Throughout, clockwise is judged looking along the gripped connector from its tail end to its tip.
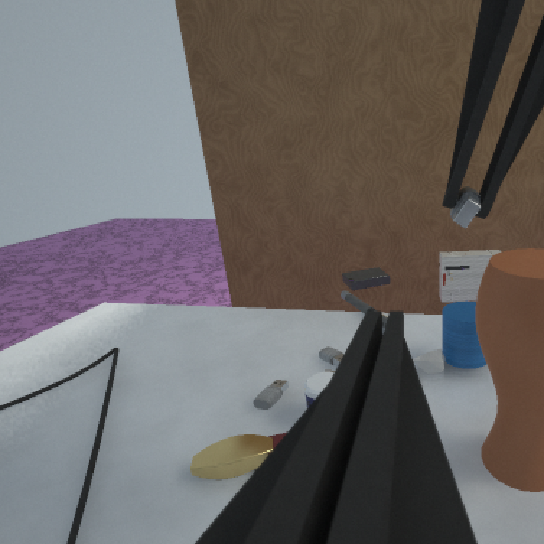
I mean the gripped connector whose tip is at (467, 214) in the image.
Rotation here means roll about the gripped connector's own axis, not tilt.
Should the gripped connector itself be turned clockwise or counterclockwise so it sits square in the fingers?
clockwise
